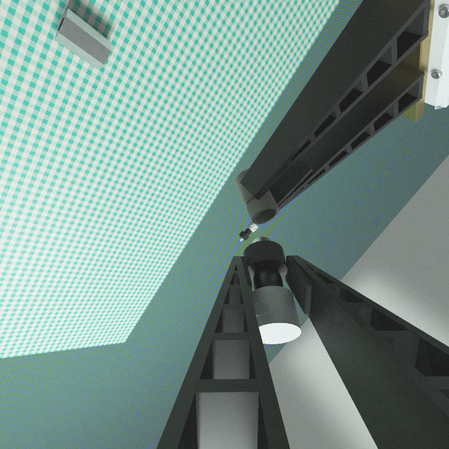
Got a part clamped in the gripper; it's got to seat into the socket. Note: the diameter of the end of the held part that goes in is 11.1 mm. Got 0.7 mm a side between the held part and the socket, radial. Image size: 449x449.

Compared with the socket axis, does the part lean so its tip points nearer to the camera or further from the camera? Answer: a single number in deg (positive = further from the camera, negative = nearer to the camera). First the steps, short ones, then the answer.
If it were straight, the part would be seen about 67° from end-on
It's seen about 49° from end-on
Its rear end leans 67 - 49 = 18° nearer to the camera, so its tip points further from the camera
=> 18

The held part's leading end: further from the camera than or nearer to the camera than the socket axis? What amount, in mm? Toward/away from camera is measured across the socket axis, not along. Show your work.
Tip at [261, 243], socket at [266, 215]
Gap along the axis ≈ 10.8 mm
Pushed straight in, it lands at [254, 227]
Its miss has a component of 5.8 px further from the camera
Scale that way ≈ 0.83 px/mm
Offset = 5.8 / 0.83 = 7.0 mm
=> 7.0 mm further

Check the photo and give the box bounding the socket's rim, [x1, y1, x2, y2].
[255, 208, 276, 222]

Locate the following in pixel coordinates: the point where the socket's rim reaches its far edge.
[267, 220]

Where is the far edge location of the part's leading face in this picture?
[263, 248]

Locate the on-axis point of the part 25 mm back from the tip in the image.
[267, 281]

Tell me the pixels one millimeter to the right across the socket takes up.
1.8

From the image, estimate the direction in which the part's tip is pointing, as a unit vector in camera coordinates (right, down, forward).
[-0.01, -0.70, 0.72]

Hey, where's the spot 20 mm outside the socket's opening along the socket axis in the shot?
[281, 246]

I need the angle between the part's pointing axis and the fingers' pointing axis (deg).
32

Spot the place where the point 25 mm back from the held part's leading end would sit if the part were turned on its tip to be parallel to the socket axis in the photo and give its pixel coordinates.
[280, 284]
